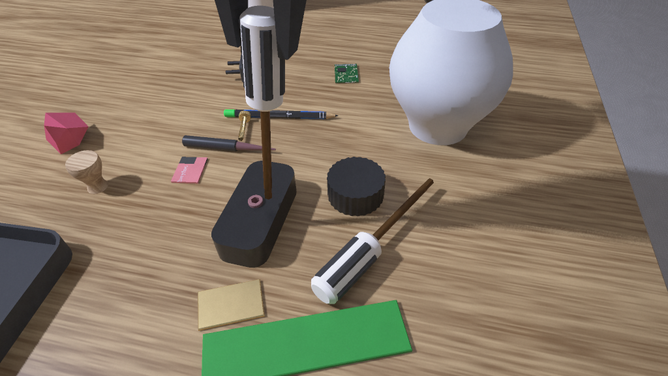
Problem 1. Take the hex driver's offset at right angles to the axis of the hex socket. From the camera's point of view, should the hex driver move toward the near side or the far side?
Toward the far side.
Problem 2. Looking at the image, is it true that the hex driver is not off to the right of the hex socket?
No
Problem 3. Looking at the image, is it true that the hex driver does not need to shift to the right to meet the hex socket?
Yes
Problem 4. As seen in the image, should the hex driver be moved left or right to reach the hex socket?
Left
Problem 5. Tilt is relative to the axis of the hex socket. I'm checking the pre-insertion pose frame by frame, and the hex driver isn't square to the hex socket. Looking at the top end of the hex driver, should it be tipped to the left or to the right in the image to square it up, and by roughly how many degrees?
To the left, about 6.2°
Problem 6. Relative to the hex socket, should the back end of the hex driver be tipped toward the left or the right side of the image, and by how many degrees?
Toward the left side, 6.2 degrees
